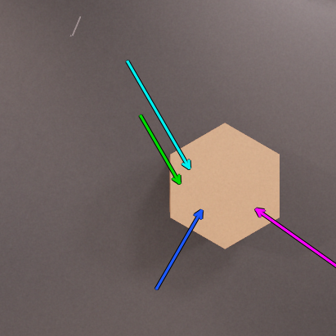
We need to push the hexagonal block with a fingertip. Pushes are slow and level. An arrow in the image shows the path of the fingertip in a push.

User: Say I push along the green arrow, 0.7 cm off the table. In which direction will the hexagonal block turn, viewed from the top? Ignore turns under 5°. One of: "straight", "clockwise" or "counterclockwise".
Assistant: counterclockwise
